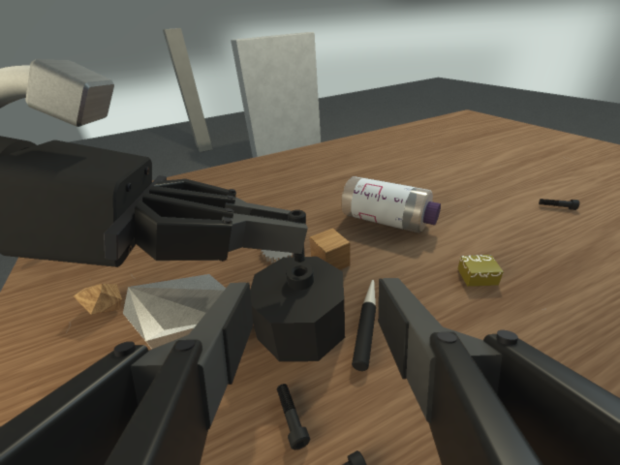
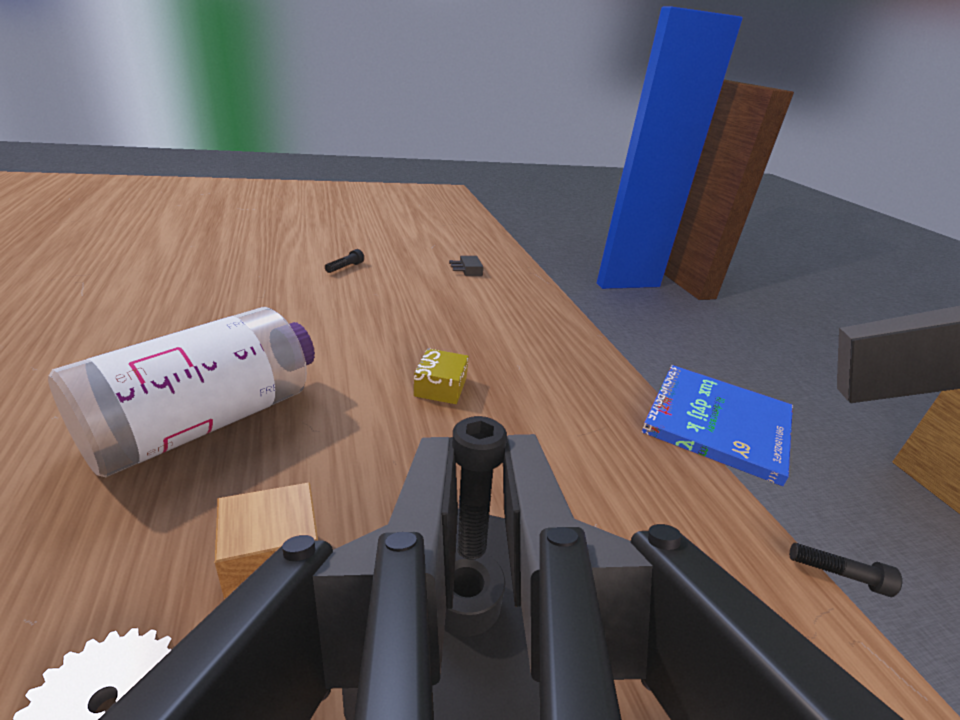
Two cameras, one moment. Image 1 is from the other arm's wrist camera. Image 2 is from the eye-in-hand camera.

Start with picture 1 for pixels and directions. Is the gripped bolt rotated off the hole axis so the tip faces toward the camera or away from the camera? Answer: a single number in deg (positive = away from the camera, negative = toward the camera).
-2
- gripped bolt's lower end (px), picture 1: [299, 259]
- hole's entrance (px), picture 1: [299, 270]
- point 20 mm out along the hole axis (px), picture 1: [296, 249]
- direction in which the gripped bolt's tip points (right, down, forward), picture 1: [0.03, 0.84, 0.54]
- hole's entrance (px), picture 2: [467, 578]
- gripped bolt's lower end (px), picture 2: [471, 548]
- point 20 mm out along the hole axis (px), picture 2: [474, 528]
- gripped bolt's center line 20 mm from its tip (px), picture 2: [475, 491]
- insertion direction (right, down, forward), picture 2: [-0.10, 0.84, 0.54]
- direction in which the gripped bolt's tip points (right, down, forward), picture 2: [-0.06, 0.86, 0.50]
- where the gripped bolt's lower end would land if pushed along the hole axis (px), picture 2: [467, 574]
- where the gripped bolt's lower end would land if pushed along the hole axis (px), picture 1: [301, 270]

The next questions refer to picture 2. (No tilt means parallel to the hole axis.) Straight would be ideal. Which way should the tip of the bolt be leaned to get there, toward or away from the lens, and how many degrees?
Away from the lens, 2°

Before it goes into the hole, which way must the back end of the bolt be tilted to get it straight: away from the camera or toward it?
The back end must be tilted 2° toward the camera.
